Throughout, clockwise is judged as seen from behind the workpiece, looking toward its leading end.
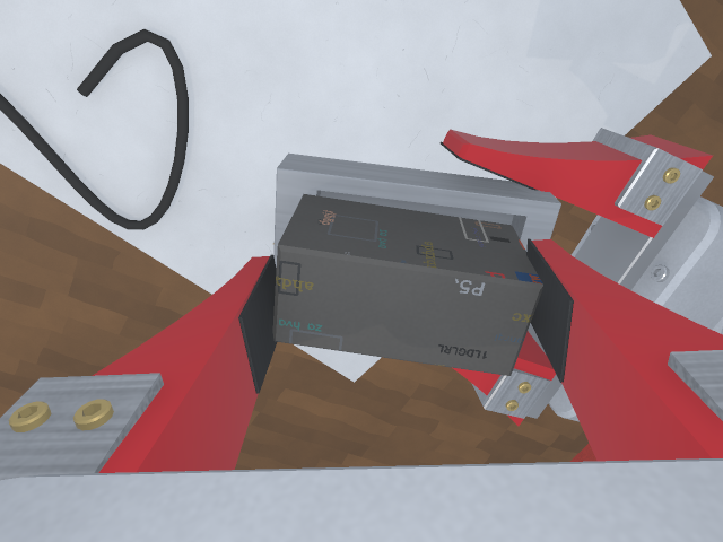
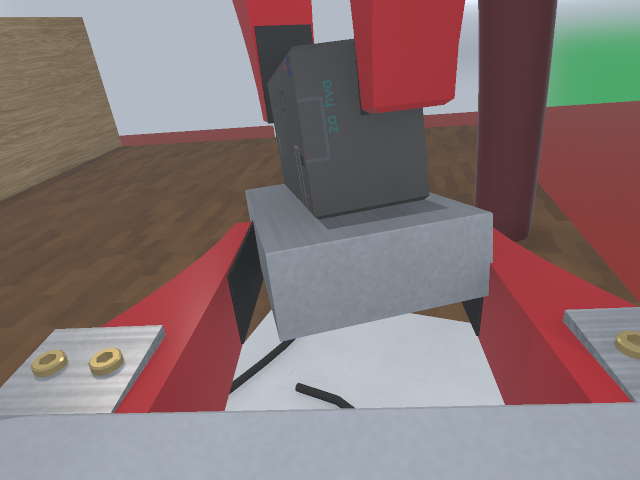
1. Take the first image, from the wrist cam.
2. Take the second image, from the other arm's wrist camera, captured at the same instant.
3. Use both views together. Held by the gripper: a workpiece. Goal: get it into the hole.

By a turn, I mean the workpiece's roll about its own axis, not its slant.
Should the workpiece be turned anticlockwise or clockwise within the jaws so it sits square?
Anticlockwise
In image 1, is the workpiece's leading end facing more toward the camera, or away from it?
Away
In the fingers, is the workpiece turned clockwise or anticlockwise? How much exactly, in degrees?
13° clockwise
